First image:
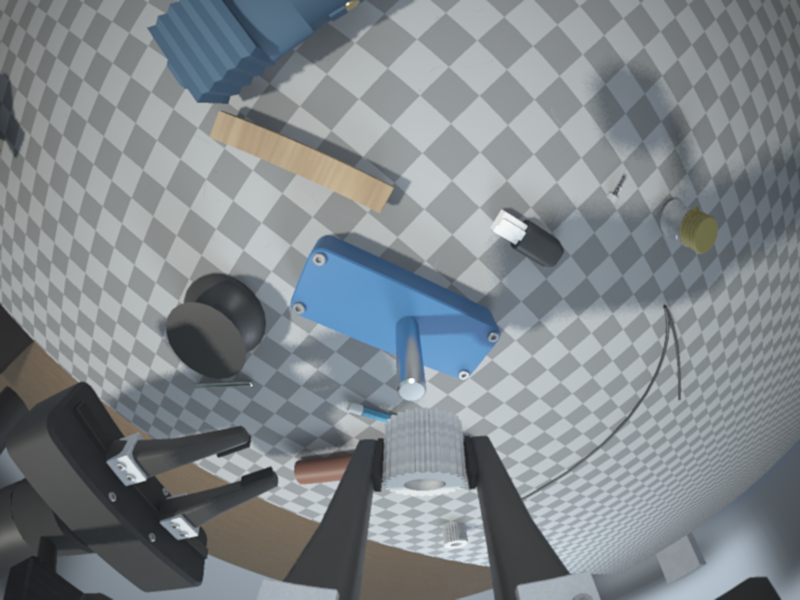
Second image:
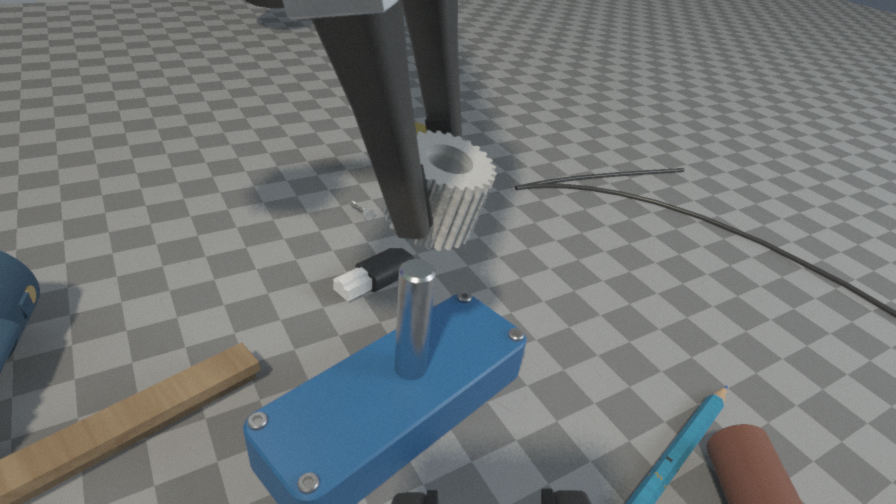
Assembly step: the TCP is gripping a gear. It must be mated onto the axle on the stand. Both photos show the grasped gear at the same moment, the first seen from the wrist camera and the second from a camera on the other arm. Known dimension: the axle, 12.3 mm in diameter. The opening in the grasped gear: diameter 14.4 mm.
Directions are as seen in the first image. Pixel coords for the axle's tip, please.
[411, 391]
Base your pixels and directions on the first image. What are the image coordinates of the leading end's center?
[423, 426]
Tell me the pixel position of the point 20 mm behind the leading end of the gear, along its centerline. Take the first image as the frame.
[424, 475]
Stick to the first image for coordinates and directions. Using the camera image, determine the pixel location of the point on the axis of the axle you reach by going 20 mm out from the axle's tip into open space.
[414, 428]
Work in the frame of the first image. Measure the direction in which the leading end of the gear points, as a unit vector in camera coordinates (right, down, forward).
[0.01, -0.66, 0.75]
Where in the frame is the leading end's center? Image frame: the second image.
[428, 219]
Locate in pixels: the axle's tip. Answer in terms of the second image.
[417, 268]
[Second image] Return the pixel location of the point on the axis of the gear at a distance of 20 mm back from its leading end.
[446, 168]
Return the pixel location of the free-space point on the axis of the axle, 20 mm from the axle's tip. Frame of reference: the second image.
[421, 218]
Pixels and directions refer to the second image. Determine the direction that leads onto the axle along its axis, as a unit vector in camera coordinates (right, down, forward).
[-0.09, 0.80, 0.59]
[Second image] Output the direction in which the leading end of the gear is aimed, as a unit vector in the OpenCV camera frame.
[-0.28, 0.71, 0.65]
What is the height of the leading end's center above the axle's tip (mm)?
18.0 mm
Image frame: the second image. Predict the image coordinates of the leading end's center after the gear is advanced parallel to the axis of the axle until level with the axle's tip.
[424, 263]
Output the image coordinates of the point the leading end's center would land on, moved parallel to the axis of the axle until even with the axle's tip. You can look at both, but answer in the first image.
[420, 393]
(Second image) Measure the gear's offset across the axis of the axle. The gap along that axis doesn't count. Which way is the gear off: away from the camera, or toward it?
away
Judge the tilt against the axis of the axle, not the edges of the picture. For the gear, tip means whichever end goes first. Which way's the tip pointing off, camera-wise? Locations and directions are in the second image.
Away from the camera.
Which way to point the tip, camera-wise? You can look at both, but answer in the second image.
Toward the camera.
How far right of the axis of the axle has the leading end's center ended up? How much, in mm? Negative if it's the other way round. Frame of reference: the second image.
2.2
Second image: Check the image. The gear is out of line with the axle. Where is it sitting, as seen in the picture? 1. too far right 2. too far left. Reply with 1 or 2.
1
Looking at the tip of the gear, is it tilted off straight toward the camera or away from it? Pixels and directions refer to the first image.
Toward
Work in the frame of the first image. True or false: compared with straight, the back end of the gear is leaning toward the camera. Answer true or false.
false
